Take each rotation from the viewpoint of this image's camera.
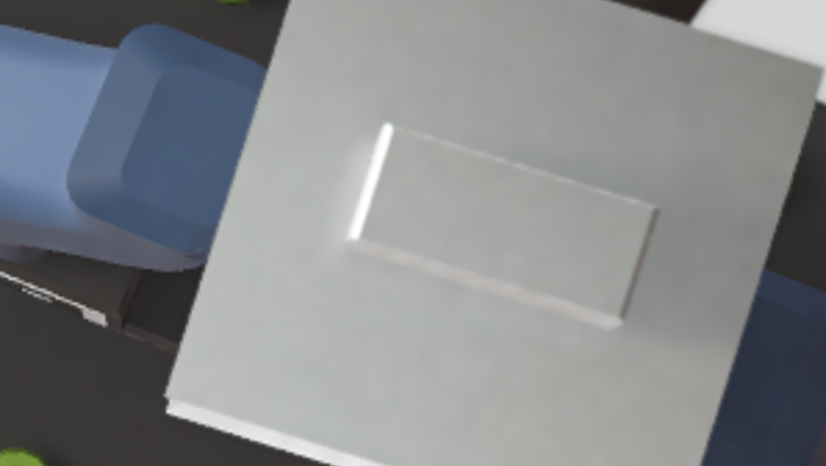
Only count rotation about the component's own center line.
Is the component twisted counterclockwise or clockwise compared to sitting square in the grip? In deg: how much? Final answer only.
5° counterclockwise
